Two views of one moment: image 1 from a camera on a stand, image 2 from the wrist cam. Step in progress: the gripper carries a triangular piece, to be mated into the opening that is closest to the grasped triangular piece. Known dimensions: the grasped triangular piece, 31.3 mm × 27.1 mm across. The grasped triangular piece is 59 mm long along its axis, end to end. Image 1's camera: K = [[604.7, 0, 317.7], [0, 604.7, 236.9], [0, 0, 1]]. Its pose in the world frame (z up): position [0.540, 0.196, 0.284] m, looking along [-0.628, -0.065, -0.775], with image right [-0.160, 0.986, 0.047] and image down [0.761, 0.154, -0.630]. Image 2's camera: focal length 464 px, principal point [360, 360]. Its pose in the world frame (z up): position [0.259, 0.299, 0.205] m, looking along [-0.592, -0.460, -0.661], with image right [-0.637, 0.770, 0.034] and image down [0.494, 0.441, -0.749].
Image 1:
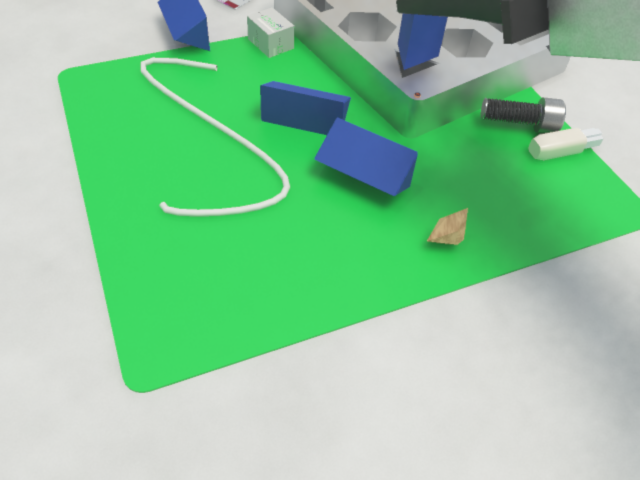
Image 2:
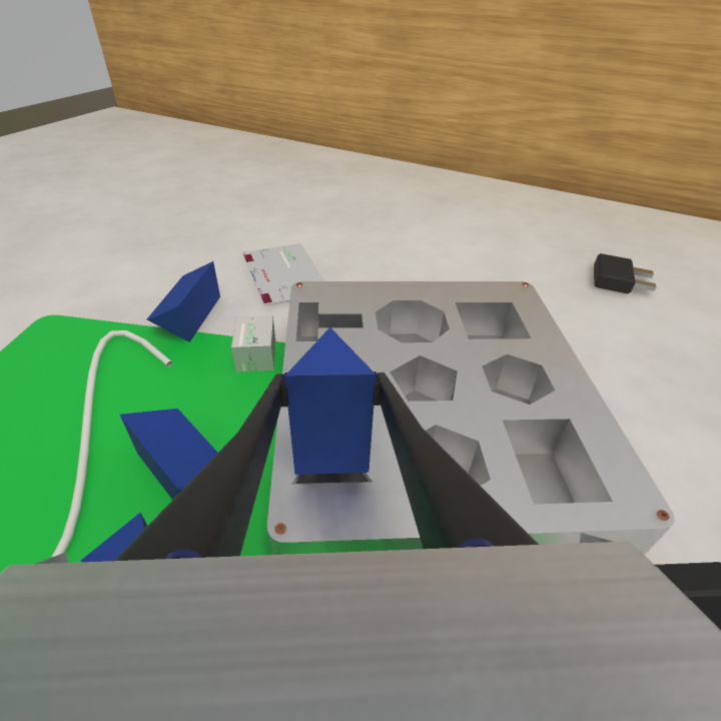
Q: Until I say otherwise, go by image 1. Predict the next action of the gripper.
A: It's lined up and straight, so push it straight in.
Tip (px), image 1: [413, 57]
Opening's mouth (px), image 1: [412, 63]
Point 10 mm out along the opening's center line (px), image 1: [414, 50]
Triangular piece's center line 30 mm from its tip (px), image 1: [420, 18]
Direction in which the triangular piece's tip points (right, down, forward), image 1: [-0.05, 0.63, 0.78]
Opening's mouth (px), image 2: [331, 463]
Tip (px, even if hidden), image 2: [331, 457]
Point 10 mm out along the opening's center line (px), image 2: [331, 449]
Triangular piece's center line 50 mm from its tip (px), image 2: [330, 374]
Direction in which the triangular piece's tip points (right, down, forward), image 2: [-0.03, 0.75, 0.66]
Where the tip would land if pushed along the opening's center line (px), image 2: [331, 463]
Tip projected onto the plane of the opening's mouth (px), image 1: [412, 63]
